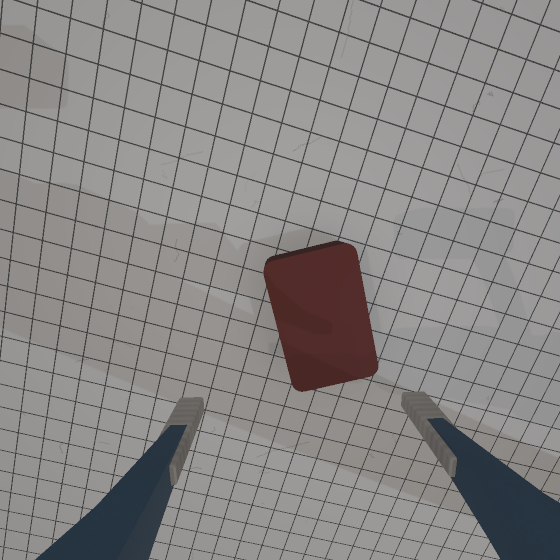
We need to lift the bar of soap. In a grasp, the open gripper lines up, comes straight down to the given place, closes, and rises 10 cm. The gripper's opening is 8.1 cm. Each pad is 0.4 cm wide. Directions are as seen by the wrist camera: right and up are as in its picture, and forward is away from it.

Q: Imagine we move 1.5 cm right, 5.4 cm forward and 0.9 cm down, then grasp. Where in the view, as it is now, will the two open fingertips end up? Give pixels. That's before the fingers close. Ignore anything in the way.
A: (252, 380) and (387, 377)

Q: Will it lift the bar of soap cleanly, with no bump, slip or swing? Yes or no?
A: No
